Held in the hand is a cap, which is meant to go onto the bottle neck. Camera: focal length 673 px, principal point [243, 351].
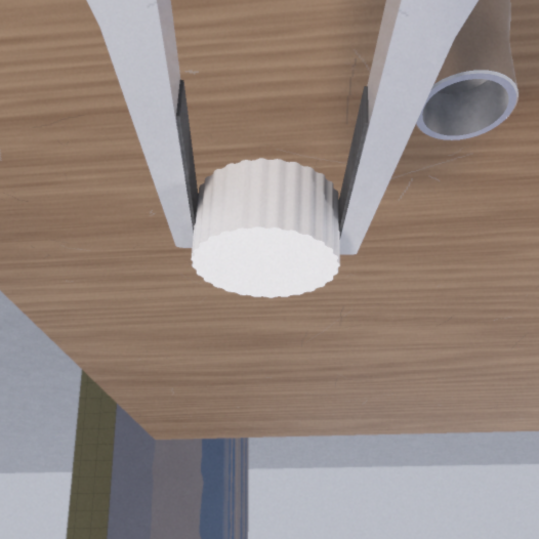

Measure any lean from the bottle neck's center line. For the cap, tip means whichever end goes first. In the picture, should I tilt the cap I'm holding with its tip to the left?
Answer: Yes
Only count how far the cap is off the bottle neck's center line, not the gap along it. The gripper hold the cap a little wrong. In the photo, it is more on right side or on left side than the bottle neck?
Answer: Left side
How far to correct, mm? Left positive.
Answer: -40 mm
